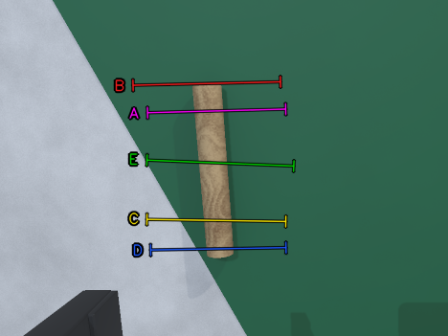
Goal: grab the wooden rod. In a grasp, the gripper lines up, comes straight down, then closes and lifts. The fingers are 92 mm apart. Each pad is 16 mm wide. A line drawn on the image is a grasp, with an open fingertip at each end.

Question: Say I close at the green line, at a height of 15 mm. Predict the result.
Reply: It slips out as the fingers close.
